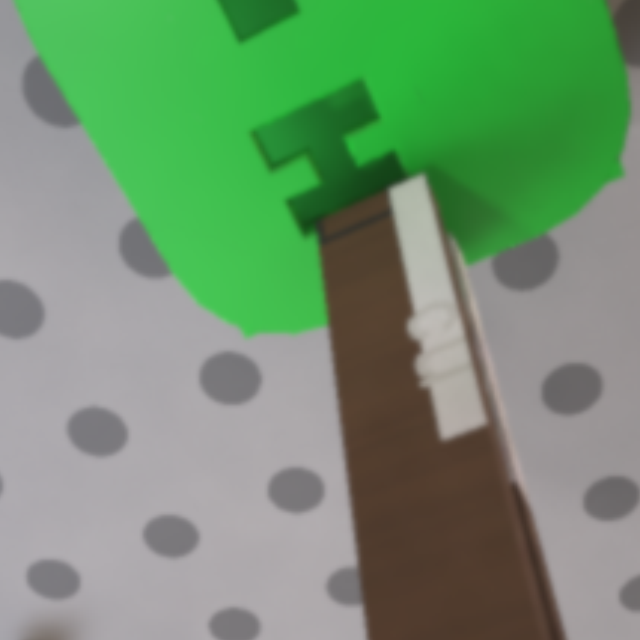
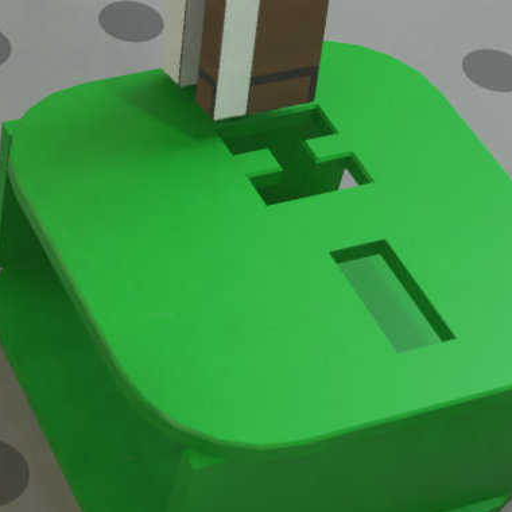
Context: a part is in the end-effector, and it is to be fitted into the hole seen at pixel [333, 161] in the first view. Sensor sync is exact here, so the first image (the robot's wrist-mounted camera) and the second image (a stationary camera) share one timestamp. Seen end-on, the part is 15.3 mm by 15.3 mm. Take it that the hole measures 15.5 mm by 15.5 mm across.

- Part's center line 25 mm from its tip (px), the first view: [416, 367]
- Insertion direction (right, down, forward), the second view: [-0.06, 0.66, 0.75]
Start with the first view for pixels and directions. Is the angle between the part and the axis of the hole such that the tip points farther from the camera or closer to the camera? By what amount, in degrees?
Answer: 13° closer
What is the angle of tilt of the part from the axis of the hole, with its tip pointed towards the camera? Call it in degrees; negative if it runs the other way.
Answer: 13
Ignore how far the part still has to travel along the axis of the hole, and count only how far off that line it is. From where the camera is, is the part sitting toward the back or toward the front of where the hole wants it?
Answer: back
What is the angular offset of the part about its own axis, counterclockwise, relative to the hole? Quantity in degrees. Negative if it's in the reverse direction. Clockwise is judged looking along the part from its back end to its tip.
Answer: 0
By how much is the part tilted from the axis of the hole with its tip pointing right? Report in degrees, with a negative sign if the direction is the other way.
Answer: -3
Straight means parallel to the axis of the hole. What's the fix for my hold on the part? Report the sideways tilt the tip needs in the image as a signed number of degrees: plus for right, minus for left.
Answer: 3°
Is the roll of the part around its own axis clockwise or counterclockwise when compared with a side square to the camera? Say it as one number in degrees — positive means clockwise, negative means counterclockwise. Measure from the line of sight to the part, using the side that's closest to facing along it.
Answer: -13
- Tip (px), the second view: [236, 87]
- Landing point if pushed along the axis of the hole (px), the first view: [390, 233]
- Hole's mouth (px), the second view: [292, 153]
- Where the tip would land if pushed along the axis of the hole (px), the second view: [234, 98]
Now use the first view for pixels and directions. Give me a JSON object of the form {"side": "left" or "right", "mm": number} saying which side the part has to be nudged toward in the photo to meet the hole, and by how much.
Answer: {"side": "left", "mm": 6.5}
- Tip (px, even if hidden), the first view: [390, 239]
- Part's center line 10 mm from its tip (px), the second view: [244, 21]
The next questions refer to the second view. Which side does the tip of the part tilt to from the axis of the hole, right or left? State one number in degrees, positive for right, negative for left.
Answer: 6
